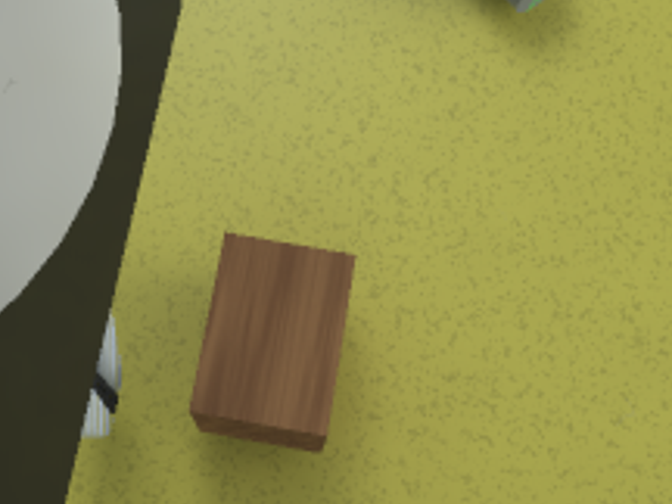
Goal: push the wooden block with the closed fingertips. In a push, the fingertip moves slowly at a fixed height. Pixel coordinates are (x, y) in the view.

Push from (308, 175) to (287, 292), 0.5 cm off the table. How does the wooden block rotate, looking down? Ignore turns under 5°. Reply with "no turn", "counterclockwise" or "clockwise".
no turn
